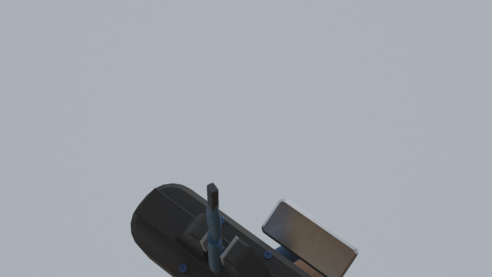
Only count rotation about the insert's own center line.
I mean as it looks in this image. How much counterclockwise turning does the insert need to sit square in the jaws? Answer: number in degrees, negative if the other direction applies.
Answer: +23
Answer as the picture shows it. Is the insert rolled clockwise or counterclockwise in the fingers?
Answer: Clockwise
